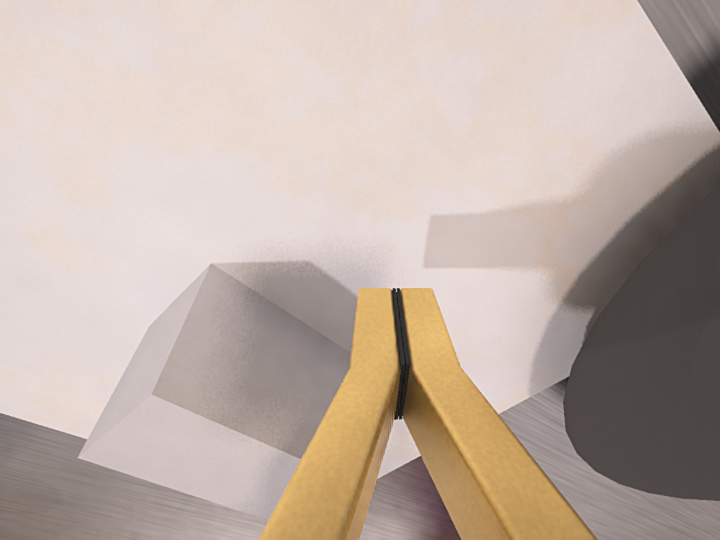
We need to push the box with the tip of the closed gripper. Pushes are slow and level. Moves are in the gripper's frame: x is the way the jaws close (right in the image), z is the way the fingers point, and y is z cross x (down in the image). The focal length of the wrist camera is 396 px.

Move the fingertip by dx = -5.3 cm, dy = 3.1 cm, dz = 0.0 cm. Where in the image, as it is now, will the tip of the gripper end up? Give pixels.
(204, 392)

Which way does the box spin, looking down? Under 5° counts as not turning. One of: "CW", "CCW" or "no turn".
CCW

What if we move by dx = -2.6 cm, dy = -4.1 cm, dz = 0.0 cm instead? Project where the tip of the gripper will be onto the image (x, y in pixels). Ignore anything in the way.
(263, 154)

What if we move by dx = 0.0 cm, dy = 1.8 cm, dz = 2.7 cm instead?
(383, 297)

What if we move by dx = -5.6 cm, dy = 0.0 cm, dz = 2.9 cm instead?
(197, 248)
